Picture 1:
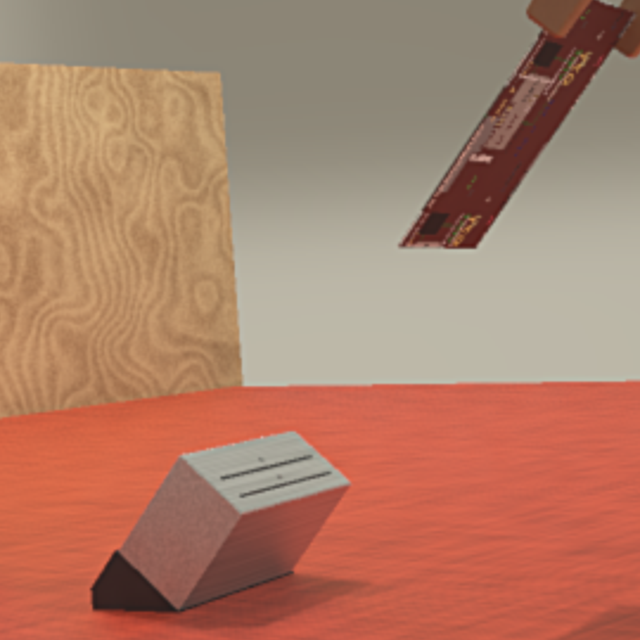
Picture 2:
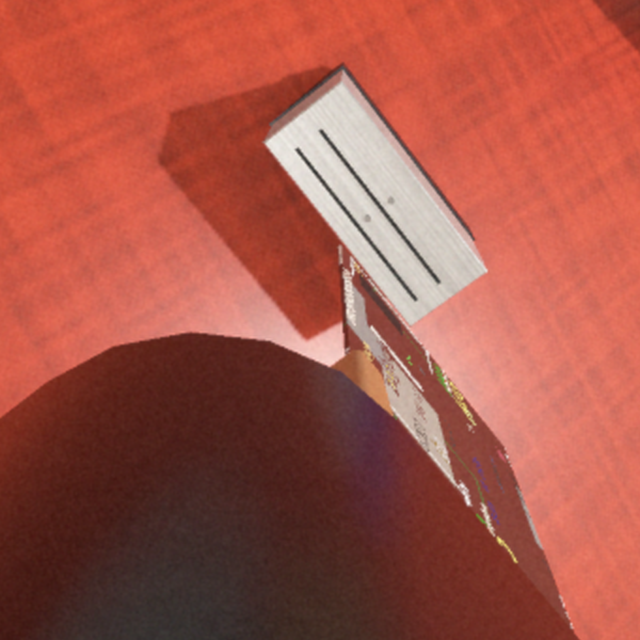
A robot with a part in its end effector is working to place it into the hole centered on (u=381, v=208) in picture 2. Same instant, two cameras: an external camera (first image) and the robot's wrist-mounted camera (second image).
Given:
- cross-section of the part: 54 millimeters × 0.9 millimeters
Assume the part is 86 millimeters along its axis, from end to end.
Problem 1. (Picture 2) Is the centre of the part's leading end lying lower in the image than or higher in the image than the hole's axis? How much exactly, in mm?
lower, 11 mm
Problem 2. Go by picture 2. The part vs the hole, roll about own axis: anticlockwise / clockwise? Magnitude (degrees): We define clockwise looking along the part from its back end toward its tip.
0°
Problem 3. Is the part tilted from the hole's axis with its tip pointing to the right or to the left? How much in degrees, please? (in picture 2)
left, 2°
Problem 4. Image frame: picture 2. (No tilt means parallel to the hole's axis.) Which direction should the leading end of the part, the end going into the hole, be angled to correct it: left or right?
right
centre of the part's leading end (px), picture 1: x=438, y=247
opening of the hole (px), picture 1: x=268, y=467
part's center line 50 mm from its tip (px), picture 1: x=532, y=108
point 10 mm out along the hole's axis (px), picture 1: x=285, y=442
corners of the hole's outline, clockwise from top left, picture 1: x=221, y=476, x=309, y=455, x=312, y=458, x=224, y=479
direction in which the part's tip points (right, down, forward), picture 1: [-0.53, 0.78, 0.34]
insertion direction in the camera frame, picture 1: [-0.51, 0.77, 0.38]
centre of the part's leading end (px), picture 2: x=423, y=349
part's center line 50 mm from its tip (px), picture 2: x=454, y=467
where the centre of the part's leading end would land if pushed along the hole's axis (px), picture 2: x=402, y=245
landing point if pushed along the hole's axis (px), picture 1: x=292, y=465
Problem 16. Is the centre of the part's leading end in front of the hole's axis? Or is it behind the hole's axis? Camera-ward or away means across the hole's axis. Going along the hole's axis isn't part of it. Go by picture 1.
behind
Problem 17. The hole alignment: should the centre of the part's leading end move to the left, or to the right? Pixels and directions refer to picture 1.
left
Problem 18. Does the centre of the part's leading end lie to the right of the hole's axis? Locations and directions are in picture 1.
yes
